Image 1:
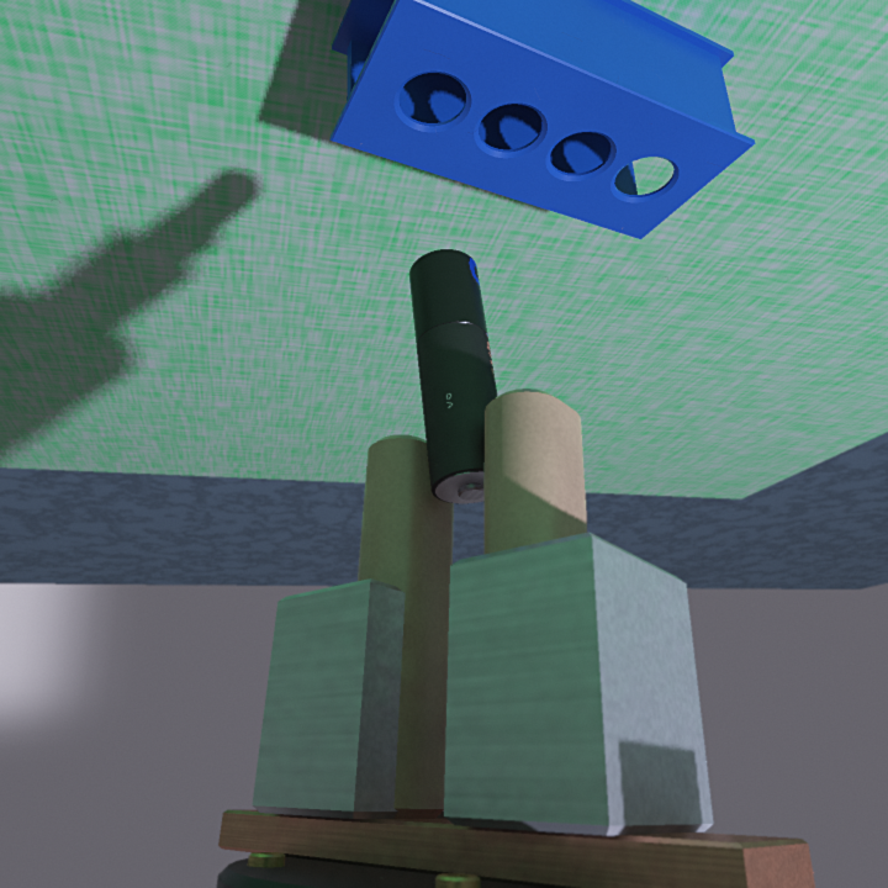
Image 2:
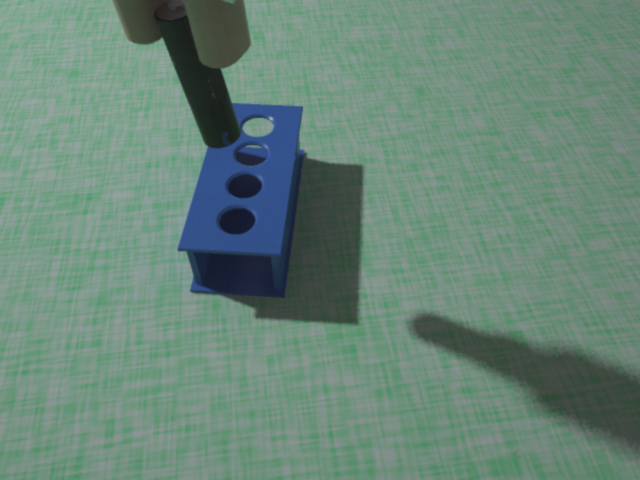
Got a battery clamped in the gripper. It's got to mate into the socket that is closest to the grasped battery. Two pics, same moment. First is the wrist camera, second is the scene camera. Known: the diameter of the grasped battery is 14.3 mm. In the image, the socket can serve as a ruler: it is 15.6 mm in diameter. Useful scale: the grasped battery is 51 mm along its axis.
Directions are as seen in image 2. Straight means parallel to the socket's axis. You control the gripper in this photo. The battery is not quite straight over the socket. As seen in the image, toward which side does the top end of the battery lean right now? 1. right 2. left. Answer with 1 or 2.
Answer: 2

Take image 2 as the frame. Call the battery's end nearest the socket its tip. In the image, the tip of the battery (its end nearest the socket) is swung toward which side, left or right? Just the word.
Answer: right

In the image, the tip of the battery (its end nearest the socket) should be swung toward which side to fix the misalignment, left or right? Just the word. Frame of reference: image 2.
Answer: left

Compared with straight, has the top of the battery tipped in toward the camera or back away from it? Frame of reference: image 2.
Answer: It has tipped 2 degrees back away from the camera.

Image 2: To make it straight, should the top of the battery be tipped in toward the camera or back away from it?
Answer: It should be tipped 2 degrees in toward the camera.
